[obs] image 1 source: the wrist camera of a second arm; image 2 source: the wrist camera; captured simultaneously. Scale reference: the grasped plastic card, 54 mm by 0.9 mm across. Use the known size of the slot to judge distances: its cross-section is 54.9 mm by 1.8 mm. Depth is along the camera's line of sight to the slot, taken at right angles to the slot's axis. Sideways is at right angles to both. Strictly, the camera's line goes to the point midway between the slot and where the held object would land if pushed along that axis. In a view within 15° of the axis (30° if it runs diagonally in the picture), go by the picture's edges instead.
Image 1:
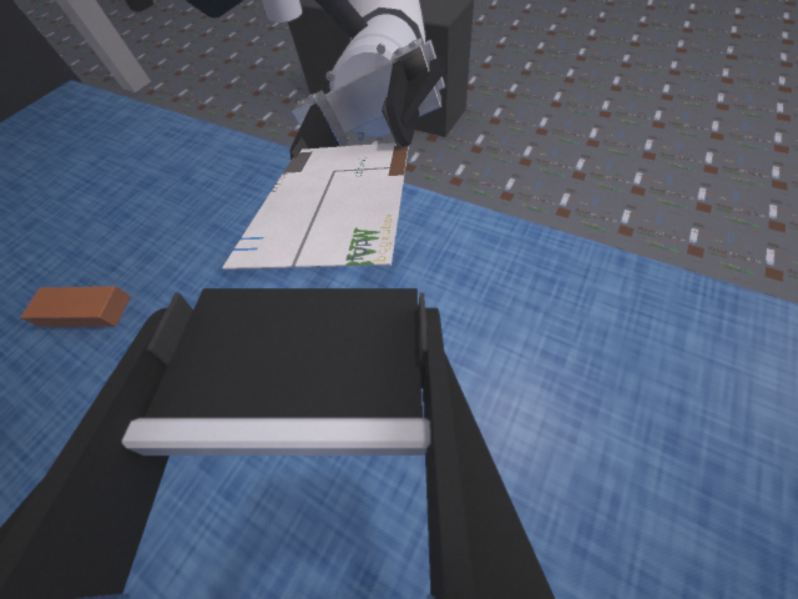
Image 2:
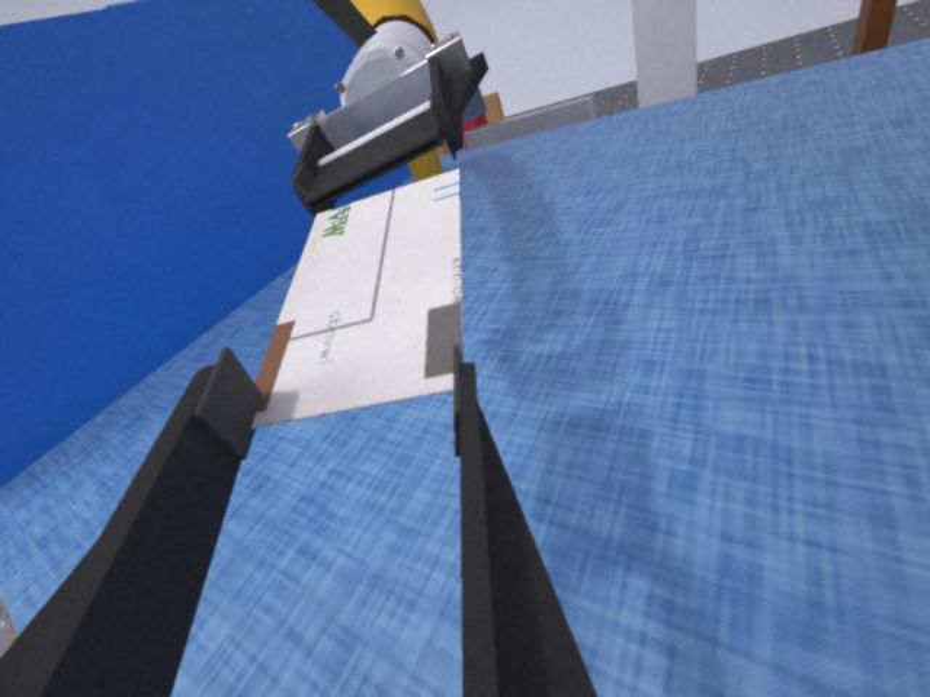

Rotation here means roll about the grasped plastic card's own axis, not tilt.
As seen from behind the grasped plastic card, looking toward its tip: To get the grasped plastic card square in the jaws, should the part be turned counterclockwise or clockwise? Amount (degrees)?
18 deg clockwise
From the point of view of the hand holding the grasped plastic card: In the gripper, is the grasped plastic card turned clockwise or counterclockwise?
Counterclockwise
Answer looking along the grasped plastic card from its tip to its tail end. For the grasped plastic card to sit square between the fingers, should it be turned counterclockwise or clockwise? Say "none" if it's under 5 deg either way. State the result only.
Counterclockwise
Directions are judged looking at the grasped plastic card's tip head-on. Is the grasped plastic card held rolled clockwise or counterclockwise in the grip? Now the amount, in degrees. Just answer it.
18 deg clockwise
